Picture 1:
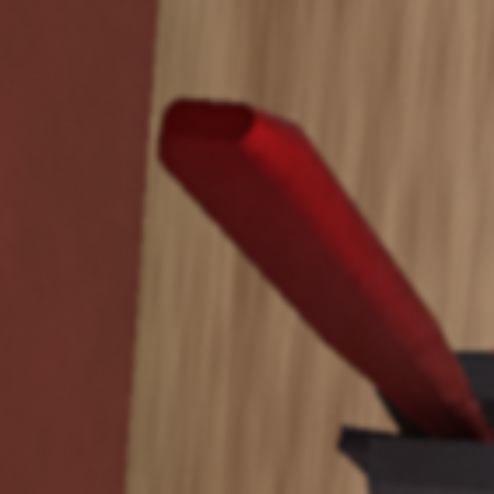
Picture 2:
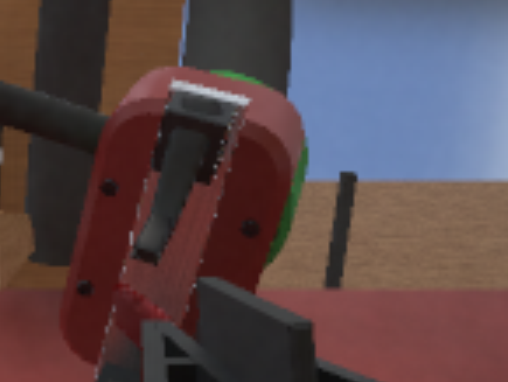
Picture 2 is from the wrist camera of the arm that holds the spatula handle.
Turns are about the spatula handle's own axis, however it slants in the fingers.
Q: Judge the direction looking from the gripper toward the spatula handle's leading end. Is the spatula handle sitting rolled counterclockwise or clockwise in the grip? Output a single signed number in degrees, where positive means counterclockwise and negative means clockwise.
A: 6

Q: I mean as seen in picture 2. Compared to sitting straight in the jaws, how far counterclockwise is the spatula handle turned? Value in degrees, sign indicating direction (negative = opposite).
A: 6

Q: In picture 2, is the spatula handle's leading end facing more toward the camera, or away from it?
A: Away
